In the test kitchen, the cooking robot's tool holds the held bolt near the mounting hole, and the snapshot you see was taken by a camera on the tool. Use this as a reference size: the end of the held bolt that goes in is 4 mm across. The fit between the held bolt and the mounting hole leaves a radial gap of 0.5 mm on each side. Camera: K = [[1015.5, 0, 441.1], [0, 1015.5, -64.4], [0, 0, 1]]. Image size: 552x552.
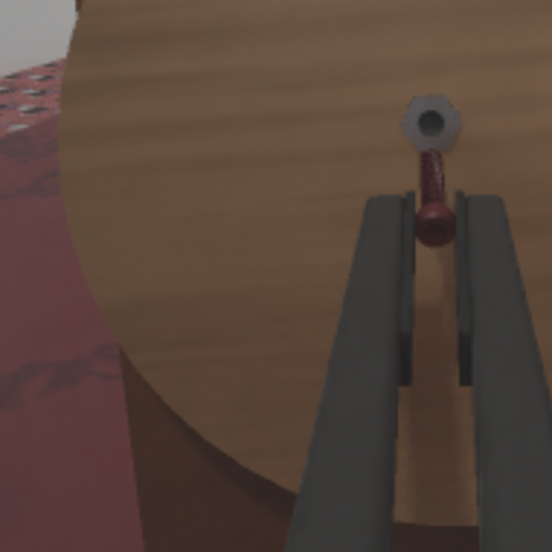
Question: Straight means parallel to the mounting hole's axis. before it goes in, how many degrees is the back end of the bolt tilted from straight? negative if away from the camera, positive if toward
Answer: -12°

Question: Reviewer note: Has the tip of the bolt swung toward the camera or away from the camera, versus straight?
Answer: The tip has swung 12° toward the camera.

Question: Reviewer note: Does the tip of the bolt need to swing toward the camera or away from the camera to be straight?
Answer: The tip needs to swing 12° away from the camera.

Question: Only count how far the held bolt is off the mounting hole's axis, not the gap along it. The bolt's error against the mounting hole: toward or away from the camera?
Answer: Away

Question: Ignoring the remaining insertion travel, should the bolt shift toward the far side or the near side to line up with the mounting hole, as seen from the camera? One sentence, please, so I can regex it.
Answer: It should shift toward the near side.

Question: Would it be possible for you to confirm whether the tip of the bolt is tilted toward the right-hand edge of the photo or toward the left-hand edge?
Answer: It is tilted toward the left-hand edge.

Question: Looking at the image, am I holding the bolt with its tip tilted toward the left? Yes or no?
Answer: Yes
